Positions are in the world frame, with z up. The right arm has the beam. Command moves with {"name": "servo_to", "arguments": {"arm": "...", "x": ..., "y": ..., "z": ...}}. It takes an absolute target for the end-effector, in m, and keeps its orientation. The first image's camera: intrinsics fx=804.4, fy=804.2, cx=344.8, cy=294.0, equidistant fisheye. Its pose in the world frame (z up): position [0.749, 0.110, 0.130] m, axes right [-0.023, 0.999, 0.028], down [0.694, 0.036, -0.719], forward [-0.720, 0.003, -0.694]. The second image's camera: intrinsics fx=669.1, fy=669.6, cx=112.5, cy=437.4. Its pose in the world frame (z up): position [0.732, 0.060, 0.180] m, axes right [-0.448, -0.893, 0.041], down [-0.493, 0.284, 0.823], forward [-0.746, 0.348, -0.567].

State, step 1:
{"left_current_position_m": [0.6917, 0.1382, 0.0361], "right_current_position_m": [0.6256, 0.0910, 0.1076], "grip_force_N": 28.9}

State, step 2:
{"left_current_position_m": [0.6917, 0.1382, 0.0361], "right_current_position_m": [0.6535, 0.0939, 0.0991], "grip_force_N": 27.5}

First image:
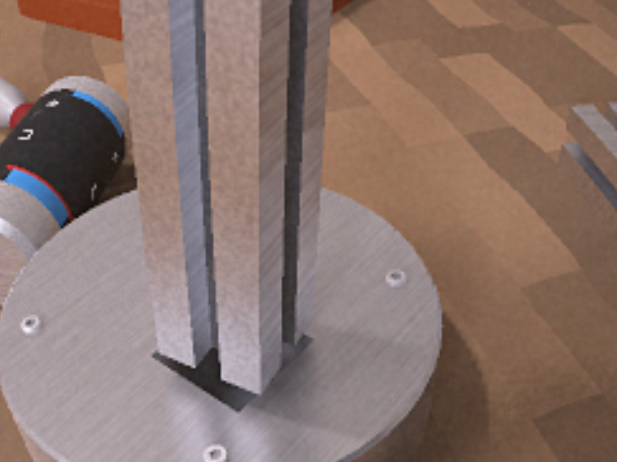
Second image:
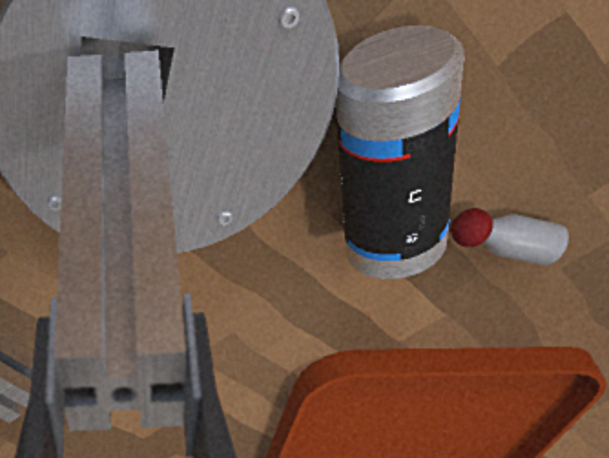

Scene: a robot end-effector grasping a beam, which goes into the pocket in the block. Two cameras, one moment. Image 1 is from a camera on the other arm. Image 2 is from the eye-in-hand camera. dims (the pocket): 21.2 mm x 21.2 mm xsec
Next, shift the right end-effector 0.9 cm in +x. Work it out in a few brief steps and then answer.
Now at [0.6535, 0.0939, 0.0991]
Move by [0.0090, 0.0000, 0.0000]
x: 0.6535 + 0.0090 = 0.6625
y: 0.0939 + 0.0000 = 0.0939
z: 0.0991 + 0.0000 = 0.0991
Final answer: {"name": "servo_to", "arguments": {"arm": "right", "x": 0.6625, "y": 0.0939, "z": 0.0991}}
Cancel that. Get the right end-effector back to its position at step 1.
{"name": "servo_to", "arguments": {"arm": "right", "x": 0.6256, "y": 0.0910, "z": 0.1076}}
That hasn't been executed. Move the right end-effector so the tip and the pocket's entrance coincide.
{"name": "servo_to", "arguments": {"arm": "right", "x": 0.6524, "y": 0.0926, "z": 0.0947}}
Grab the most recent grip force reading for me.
27.5 N
